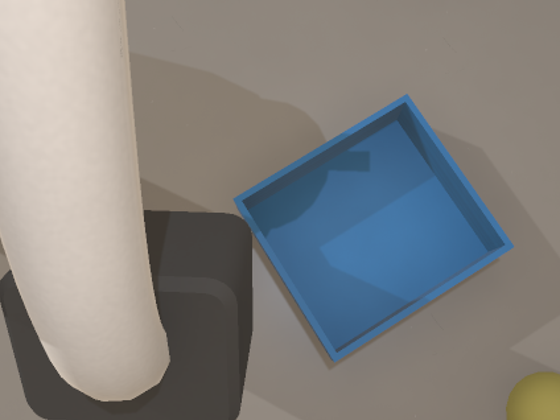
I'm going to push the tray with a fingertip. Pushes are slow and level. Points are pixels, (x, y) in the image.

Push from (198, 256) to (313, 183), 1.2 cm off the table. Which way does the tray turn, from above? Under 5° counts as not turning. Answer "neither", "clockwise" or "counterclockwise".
clockwise
